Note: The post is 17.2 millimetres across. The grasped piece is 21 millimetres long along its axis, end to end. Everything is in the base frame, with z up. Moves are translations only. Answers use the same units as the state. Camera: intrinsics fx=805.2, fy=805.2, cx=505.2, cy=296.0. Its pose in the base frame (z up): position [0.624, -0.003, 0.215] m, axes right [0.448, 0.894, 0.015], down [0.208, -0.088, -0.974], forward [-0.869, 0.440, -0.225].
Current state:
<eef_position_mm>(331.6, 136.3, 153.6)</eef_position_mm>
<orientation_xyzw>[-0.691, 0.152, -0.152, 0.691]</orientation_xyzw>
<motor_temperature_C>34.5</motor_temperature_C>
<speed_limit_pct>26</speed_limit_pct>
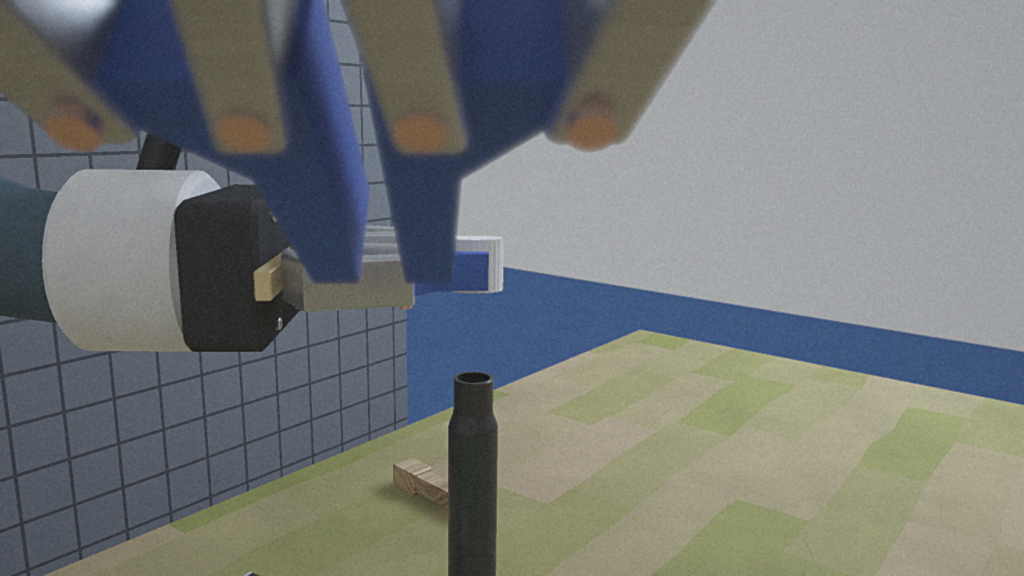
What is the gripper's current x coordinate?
331.6 mm
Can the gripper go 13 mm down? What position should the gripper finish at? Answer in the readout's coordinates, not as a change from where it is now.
(331.6, 136.3, 140.6)
